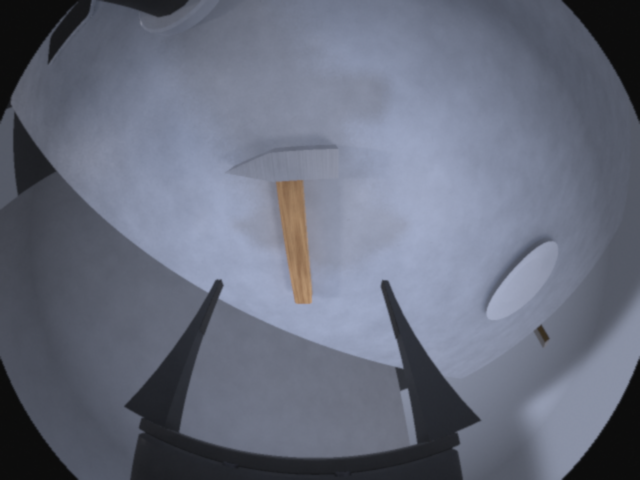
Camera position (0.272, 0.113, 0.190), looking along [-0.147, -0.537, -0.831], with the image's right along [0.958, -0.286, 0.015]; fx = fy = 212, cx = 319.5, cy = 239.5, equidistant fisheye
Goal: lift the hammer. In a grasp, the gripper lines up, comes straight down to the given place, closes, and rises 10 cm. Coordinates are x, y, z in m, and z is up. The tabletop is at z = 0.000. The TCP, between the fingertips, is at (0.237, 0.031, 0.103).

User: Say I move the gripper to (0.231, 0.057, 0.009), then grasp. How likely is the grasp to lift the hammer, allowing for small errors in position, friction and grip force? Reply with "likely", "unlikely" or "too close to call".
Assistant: likely

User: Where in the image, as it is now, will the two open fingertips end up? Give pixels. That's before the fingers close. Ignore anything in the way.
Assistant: (240, 191) and (344, 188)

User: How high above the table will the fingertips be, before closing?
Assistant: 0.009 m

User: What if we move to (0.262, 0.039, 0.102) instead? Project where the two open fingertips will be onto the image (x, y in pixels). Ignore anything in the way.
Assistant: (252, 263) and (419, 261)

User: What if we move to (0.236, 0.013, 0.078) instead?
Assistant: (244, 275) and (374, 275)

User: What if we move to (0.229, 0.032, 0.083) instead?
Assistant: (222, 263) and (362, 263)

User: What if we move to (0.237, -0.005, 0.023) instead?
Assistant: (268, 250) and (365, 249)

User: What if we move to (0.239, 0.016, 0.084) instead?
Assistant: (243, 277) and (379, 277)

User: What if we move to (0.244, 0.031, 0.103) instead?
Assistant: (231, 280) and (392, 280)

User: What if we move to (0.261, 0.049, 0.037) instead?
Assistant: (265, 200) and (386, 200)

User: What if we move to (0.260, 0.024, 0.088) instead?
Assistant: (263, 267) and (408, 265)
